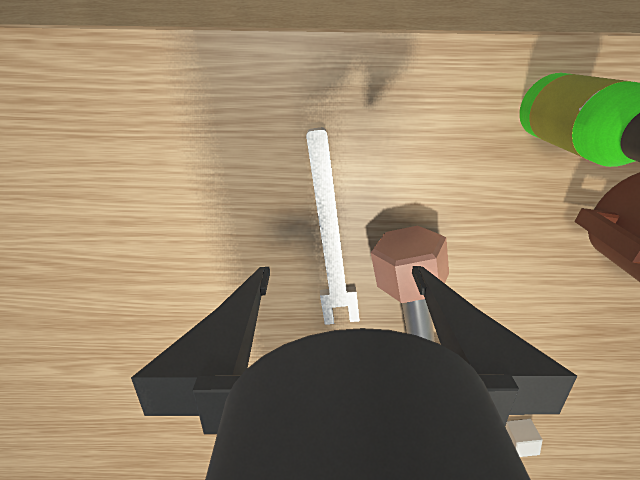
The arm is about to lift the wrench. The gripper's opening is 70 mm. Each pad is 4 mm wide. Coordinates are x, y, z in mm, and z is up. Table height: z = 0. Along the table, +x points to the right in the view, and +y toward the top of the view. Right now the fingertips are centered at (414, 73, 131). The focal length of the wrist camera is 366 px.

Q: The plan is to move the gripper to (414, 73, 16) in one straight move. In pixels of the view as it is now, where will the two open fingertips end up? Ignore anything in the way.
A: (287, 188) and (378, 187)

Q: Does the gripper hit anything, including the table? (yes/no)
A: no
